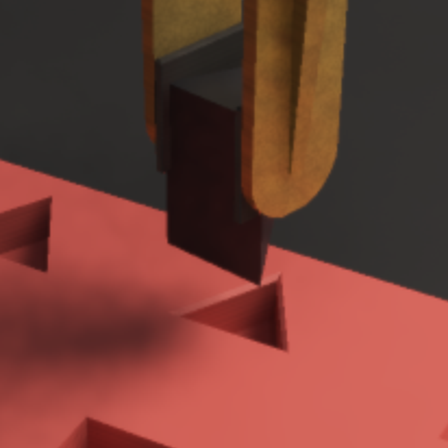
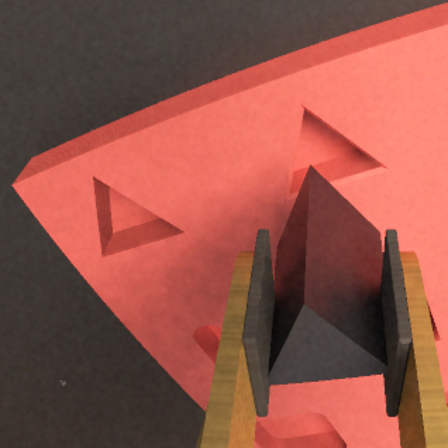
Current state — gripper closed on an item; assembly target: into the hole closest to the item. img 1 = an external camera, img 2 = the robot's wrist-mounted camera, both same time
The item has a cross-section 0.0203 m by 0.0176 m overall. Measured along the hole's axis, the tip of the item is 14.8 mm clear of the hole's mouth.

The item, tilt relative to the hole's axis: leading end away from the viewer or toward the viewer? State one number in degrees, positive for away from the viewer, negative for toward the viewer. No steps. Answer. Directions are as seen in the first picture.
0
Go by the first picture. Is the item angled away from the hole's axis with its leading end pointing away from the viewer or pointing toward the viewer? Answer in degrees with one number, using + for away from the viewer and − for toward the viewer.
0
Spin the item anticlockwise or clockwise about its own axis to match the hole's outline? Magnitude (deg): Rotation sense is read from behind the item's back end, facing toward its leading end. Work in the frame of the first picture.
anticlockwise, 10°
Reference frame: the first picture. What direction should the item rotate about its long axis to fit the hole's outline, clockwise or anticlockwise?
anticlockwise
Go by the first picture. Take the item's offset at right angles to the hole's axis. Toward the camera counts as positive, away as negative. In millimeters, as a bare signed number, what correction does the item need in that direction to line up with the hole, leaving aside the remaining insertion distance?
-2
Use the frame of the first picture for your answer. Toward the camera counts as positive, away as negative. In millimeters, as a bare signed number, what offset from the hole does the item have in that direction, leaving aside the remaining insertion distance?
2
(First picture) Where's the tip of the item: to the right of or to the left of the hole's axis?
left
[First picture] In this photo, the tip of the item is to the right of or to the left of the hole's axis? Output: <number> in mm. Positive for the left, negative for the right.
+2
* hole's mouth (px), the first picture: [246, 311]
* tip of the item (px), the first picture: [233, 249]
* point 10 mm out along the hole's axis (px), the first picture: [247, 266]
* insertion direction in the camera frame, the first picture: [-0.03, 0.80, 0.59]
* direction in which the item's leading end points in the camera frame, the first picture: [-0.03, 0.80, 0.59]
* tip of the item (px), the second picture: [322, 216]
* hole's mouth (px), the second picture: [325, 160]
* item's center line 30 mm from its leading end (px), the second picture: [321, 344]
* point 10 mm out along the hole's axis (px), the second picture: [325, 188]
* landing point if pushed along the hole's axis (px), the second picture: [323, 171]
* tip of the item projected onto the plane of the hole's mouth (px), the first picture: [232, 316]
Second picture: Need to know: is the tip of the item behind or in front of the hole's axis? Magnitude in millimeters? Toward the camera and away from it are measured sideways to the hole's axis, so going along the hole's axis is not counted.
behind, 3 mm
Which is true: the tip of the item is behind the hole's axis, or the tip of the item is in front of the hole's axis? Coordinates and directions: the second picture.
behind
